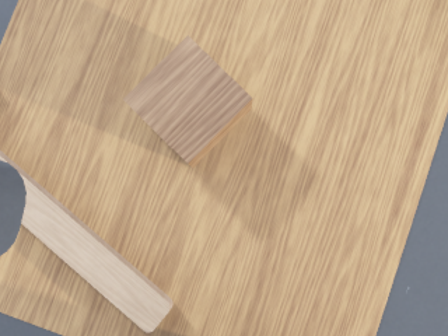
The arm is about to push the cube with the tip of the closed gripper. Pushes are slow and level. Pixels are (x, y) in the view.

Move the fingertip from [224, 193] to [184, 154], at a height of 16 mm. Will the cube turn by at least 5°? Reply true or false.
true
